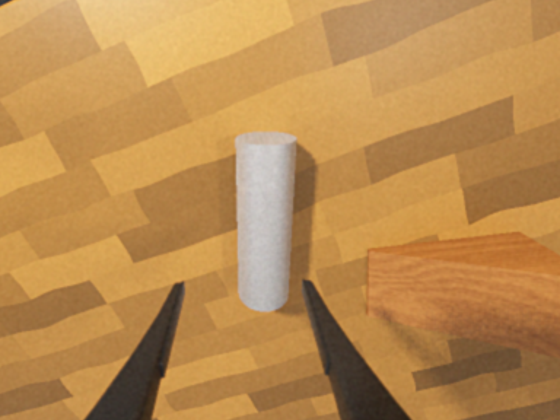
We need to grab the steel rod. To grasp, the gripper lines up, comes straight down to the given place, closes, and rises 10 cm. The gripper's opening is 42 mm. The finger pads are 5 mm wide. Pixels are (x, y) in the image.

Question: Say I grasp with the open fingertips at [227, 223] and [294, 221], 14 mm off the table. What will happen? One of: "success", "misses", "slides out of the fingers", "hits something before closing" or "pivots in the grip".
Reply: success
